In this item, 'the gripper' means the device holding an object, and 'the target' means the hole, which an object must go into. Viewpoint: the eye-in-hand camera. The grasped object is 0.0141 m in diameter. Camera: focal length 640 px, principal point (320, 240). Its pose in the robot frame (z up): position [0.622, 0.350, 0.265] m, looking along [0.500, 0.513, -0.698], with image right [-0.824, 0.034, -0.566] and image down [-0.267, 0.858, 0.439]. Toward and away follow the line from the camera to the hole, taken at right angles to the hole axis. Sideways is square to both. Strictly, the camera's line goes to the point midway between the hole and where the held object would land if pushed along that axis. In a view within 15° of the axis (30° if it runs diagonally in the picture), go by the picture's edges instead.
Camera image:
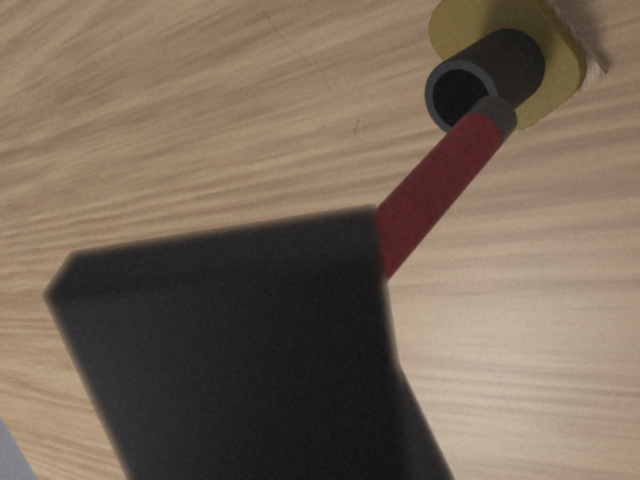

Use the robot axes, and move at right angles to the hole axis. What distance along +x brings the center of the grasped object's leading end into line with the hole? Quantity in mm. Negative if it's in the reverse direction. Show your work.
Move down in the image ≈ -10.4 mm, along [-0.70, 0.71, 0.00]
Move farther from the camera ≈ 13.5 mm, along [0.71, 0.70, -0.08]
x: -10.4 × -0.7 + 13.5 × 0.71 = 16.9 mm
=> 16.9
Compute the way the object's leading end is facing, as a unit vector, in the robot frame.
[-0.06, -0.22, -0.97]
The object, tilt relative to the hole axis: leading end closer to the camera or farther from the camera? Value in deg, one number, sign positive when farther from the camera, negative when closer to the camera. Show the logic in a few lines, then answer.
If it were straight, the object would be seen about 32° from end-on
It's seen about 39° from end-on
Its back end leans 39 - 32 = 7° farther from the camera, so its leading end points closer to the camera
=> -7
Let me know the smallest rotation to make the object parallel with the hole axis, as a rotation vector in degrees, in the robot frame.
[9, 0, -1]
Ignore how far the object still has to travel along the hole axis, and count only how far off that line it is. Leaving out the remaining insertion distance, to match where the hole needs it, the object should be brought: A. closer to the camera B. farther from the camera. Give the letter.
B
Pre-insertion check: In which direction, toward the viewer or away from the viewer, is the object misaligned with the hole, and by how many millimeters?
Toward the viewer, 13.5 mm
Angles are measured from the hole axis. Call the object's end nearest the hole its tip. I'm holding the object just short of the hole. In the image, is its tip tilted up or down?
Up
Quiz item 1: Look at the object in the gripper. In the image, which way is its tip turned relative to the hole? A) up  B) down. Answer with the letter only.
A
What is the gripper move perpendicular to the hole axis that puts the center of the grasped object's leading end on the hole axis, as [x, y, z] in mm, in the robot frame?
[16.9, 2.0, -1.1]
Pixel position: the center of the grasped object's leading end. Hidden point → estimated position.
(496, 115)
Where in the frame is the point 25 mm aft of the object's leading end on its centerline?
(456, 160)
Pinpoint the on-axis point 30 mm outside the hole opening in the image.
(413, 134)
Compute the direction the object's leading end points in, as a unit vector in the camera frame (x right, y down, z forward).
[0.59, -0.60, 0.54]
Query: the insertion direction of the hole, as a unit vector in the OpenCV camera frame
[0.61, -0.47, 0.64]
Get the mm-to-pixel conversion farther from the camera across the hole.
2.7
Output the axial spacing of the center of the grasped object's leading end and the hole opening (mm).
10.2
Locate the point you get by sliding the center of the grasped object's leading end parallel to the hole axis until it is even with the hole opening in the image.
(510, 103)
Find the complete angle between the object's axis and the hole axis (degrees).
9
